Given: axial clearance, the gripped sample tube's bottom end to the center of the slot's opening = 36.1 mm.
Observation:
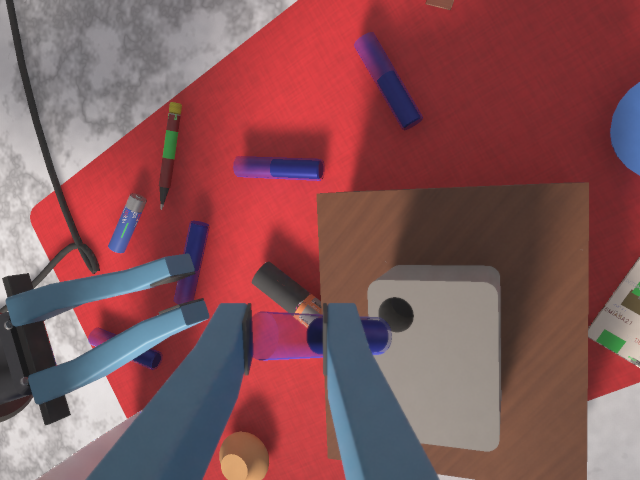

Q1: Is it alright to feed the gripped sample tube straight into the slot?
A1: Not yet. Tilt the gripped sample tube's tail end 21 degrees right and 13 degrees down in the image, pivoting on its tip. Then slide it straight in.
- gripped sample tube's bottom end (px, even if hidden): [377, 335]
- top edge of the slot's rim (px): [396, 297]
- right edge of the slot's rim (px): [413, 316]
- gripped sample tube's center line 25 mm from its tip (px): [340, 335]
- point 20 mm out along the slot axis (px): [386, 325]
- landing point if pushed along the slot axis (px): [395, 315]
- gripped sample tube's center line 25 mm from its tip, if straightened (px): [361, 354]
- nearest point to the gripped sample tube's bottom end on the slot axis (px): [378, 335]
